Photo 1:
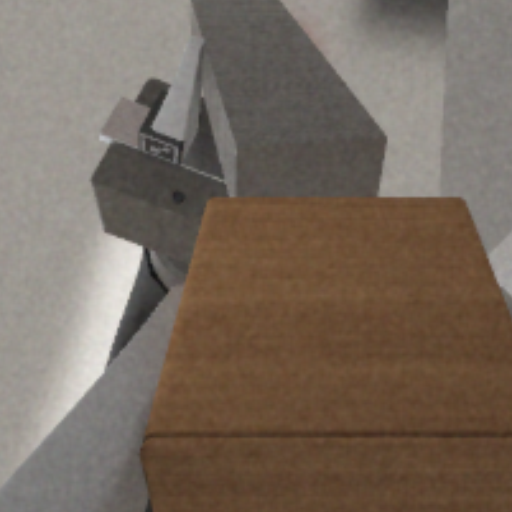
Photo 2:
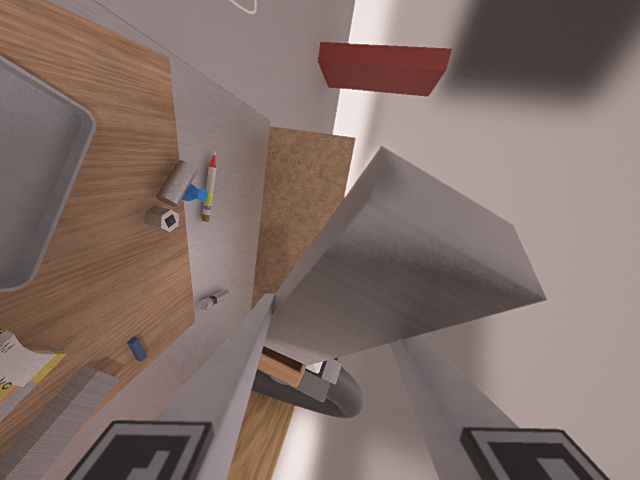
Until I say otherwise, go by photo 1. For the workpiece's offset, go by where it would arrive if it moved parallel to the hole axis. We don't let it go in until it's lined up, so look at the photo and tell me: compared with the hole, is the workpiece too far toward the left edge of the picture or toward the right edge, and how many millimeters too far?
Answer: Toward the left edge, 4.4 mm
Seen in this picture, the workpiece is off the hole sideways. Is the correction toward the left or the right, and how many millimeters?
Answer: Toward the right, 4.4 mm
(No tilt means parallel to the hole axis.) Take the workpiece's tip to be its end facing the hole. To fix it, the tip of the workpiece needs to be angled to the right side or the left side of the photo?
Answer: It needs to be angled to the left side.
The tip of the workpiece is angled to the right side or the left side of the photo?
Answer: It is angled to the right side.
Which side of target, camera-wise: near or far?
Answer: Far.
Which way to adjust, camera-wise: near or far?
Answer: Near.
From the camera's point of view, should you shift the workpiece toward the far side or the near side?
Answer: The near side
